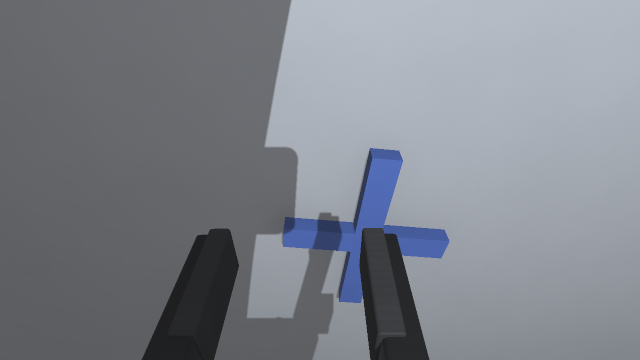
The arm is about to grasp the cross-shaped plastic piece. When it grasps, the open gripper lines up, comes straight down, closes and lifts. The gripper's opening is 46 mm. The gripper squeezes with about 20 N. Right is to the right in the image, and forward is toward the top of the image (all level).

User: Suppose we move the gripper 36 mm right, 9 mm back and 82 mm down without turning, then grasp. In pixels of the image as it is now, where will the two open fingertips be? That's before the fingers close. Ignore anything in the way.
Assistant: [328, 154] and [406, 153]

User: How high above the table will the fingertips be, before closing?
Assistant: 8 mm

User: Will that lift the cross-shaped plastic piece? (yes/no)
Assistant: yes
